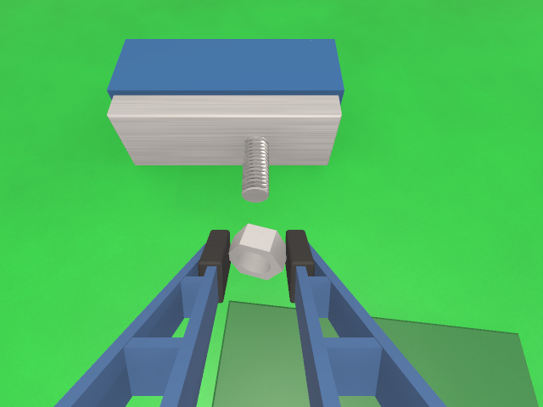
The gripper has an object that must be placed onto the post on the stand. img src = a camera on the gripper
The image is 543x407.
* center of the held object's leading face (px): (261, 241)
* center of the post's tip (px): (255, 196)
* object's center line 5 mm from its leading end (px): (257, 254)
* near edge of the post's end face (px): (255, 188)
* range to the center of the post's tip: 11.4 cm
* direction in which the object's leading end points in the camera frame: [0.28, -0.69, 0.67]
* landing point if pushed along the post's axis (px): (261, 196)
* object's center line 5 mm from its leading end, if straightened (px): (261, 256)
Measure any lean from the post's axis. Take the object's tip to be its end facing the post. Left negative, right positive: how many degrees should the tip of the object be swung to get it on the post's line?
-16°
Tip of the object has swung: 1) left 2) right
2
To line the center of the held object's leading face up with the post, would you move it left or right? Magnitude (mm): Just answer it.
2 mm left
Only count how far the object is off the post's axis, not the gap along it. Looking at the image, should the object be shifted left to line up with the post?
Yes
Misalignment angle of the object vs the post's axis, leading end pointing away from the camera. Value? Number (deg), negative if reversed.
13
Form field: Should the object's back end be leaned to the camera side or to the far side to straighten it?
The back end should be leaned 13° to the far side.
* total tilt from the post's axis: 21°
